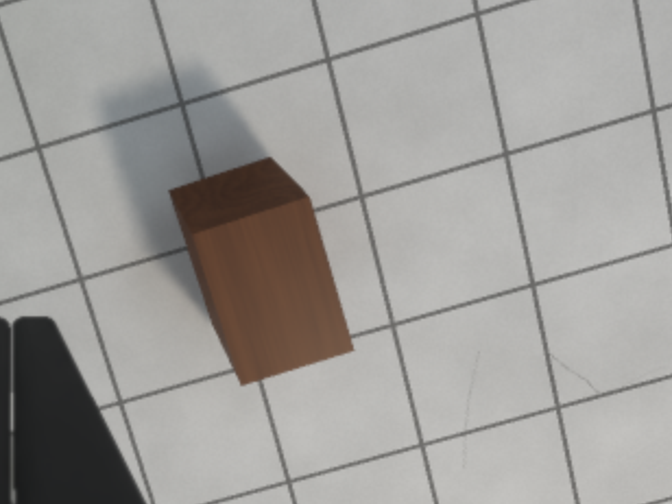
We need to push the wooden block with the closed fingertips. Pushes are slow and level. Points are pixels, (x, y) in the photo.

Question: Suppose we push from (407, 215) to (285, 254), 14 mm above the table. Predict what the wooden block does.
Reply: It slides along with almost no turn.
